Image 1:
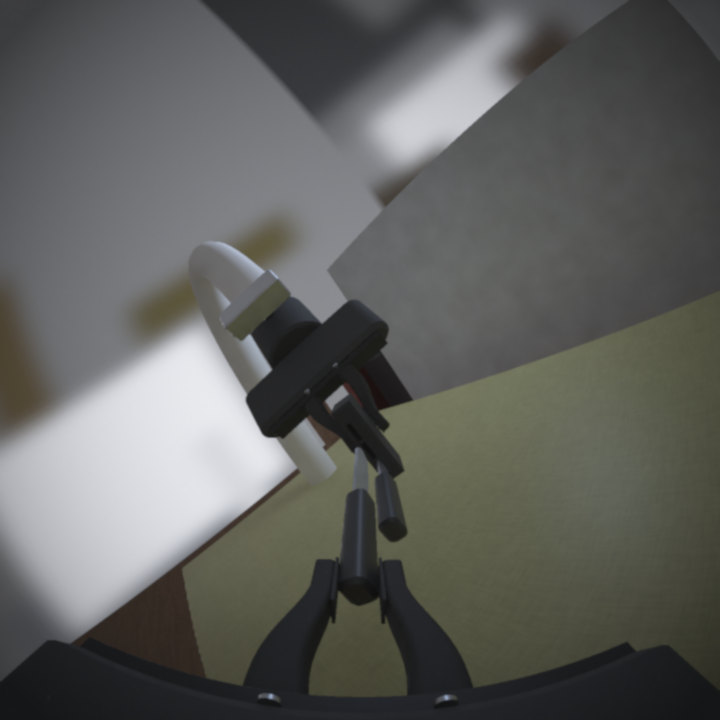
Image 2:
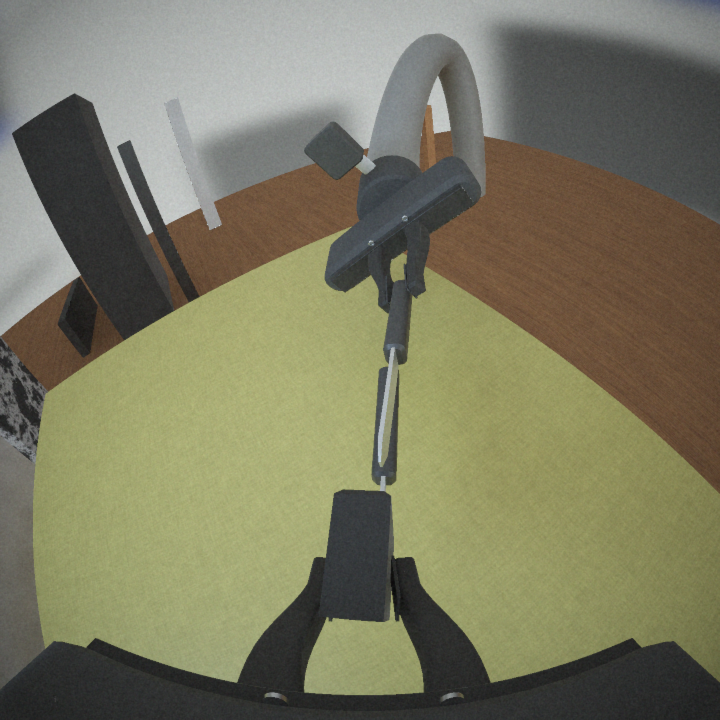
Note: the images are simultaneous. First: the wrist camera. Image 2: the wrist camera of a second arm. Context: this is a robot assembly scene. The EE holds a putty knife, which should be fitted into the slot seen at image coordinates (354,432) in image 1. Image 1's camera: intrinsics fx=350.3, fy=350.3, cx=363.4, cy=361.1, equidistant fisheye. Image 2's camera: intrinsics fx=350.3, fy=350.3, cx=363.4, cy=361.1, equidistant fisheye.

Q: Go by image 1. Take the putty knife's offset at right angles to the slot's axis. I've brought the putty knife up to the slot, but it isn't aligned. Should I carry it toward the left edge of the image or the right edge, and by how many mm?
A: The left edge, 5.8 mm
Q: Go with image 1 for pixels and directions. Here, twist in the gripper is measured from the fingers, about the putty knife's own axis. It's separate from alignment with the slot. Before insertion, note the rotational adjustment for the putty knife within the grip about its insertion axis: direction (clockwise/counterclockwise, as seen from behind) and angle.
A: Clockwise, 30°
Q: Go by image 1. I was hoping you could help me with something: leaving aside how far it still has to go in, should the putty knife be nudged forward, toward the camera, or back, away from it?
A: forward
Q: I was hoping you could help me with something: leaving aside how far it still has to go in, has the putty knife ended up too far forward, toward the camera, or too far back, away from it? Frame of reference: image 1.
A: back
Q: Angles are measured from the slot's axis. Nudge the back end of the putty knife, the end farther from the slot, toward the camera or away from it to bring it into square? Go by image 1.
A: Toward the camera
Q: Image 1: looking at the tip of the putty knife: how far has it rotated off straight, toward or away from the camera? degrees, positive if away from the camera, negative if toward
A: -6°
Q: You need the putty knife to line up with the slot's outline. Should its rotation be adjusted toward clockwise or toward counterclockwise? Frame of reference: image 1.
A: It should be adjusted toward counterclockwise.
